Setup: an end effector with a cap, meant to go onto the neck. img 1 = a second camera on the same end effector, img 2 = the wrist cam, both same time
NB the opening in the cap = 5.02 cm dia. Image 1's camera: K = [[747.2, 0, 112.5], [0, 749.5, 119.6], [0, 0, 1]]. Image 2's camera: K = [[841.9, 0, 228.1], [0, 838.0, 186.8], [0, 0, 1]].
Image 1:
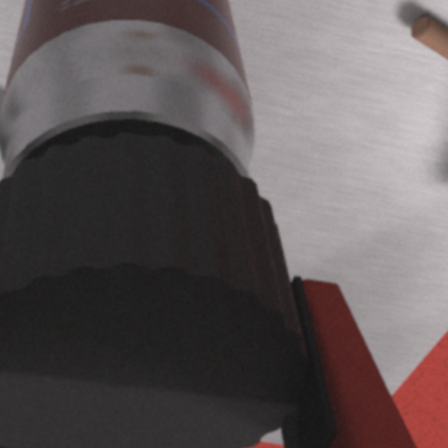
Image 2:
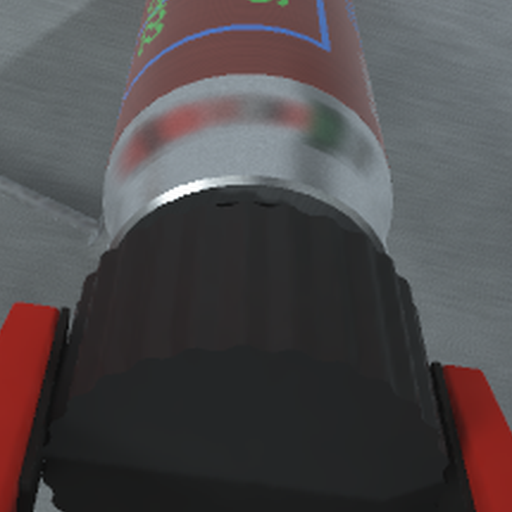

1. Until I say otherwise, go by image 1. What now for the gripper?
It's lined up and straight, so slide it straight on.
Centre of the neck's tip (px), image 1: (126, 217)
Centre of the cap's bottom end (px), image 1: (126, 251)
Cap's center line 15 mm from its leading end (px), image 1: (126, 320)
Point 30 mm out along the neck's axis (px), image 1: (125, 353)
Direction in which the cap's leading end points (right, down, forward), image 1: [0.01, -0.61, 0.79]
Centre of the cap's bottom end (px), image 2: (245, 334)
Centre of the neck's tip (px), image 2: (246, 294)
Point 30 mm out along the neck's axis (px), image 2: (245, 446)
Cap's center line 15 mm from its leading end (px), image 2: (244, 411)
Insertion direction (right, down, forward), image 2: [0.02, -0.60, 0.80]
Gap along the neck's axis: 9 mm
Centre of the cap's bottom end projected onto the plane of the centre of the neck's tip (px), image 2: (246, 295)
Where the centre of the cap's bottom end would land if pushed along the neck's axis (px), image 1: (126, 216)
